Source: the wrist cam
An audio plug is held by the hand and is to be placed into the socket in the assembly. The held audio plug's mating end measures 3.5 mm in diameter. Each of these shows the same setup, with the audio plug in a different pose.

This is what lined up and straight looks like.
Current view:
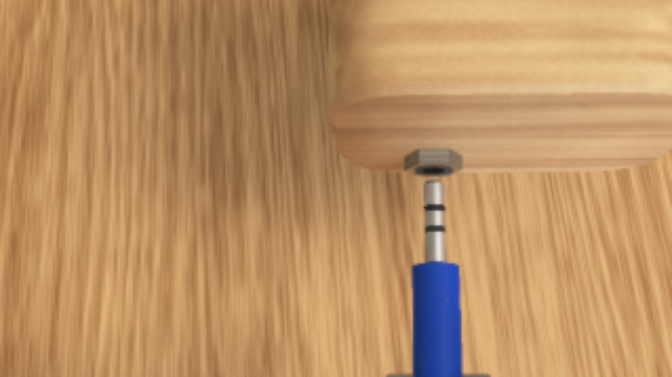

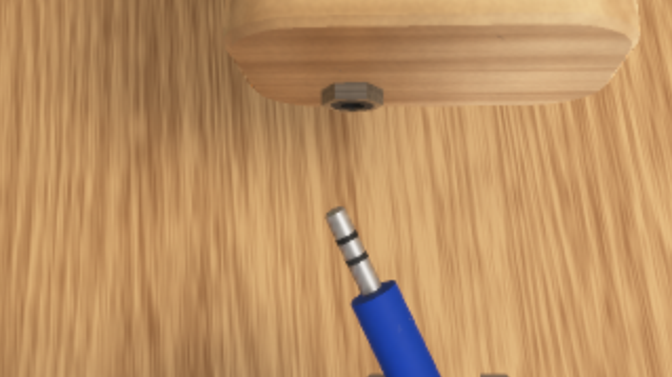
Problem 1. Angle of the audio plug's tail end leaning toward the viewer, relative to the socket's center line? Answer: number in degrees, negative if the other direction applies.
-16.3
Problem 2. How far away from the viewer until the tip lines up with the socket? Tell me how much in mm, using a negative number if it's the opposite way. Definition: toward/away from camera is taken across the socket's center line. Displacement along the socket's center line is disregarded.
-2
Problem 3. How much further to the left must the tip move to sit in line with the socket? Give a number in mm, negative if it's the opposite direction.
-3
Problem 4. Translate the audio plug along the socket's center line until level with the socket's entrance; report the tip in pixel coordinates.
(335,109)

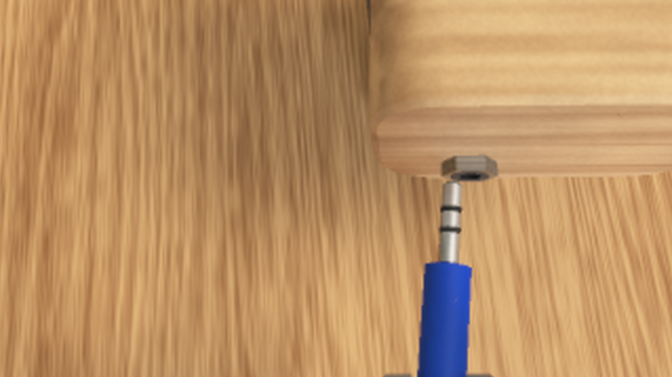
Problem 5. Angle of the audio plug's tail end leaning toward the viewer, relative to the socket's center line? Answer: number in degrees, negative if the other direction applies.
+1.8
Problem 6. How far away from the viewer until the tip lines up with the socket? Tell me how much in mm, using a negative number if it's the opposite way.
+4
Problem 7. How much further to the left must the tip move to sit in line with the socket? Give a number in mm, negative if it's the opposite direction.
-3
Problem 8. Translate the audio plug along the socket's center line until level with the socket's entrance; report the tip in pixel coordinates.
(452,171)

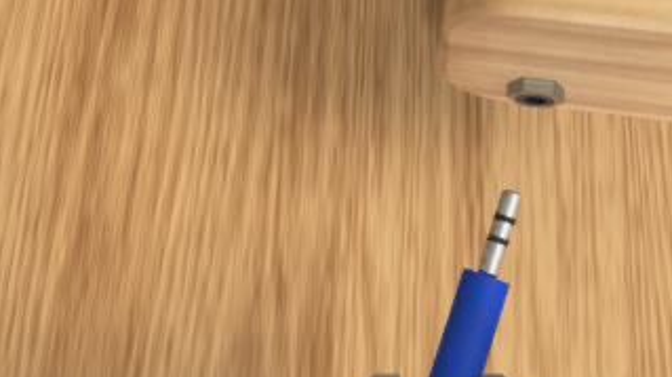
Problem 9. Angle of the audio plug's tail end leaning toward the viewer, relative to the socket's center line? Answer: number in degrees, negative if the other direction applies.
-3.9
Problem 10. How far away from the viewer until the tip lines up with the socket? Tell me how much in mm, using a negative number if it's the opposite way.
+1
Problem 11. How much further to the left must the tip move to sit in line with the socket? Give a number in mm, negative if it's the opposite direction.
-2
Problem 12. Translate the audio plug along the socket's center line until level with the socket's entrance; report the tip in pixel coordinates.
(521,97)

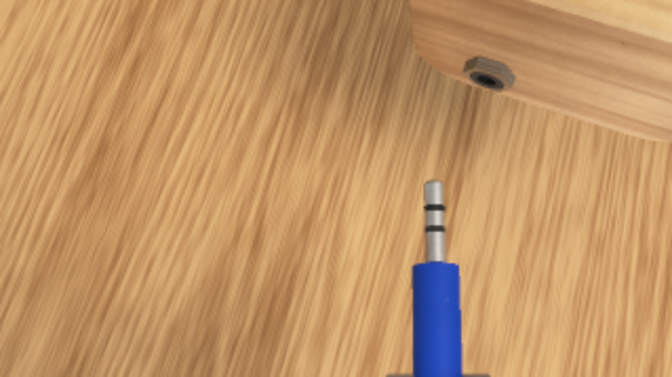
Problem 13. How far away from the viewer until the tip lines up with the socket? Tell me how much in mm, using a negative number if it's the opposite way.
+9
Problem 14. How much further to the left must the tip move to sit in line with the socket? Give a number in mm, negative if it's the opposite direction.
-3
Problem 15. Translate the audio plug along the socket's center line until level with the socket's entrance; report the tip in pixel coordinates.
(478,58)

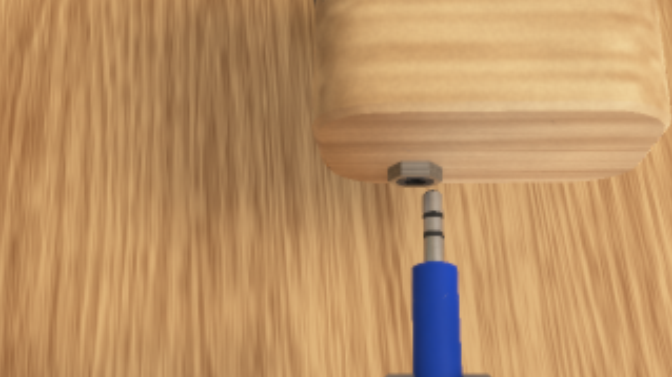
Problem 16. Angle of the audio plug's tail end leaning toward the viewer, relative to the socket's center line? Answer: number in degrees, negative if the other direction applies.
+11.6
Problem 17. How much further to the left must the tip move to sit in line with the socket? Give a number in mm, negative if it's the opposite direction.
+3
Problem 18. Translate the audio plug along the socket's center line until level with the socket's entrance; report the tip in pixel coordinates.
(432,181)

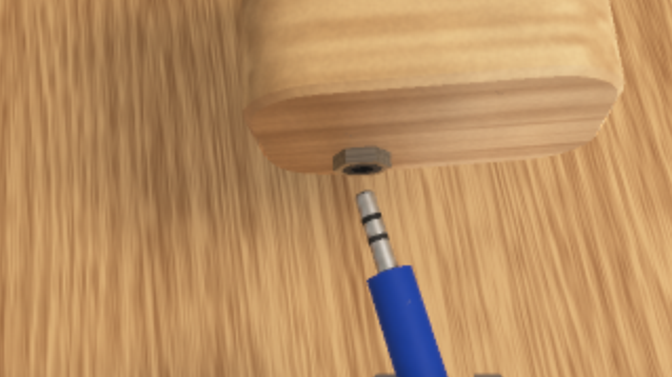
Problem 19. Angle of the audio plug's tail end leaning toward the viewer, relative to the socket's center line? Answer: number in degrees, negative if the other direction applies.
+0.7
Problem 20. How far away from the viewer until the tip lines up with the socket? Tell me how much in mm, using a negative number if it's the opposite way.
-3
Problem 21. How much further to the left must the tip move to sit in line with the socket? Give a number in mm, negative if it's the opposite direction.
0
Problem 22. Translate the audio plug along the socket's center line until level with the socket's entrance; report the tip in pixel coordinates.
(362,174)

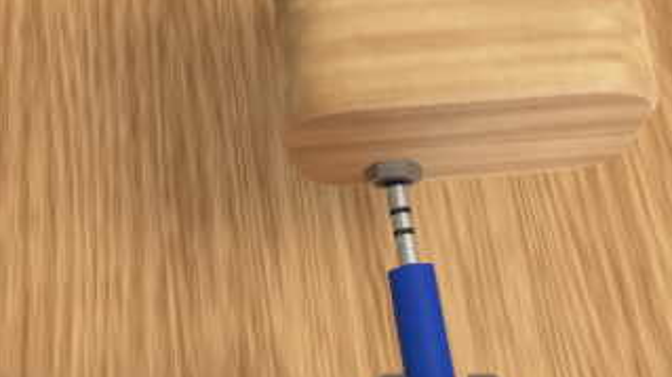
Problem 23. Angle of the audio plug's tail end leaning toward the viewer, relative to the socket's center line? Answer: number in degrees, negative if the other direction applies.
0.0
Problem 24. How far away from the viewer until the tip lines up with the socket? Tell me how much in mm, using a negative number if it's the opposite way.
-1
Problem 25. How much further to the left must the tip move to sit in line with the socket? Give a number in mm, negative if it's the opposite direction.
0
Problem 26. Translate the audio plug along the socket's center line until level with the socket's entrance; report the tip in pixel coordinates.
(395,183)
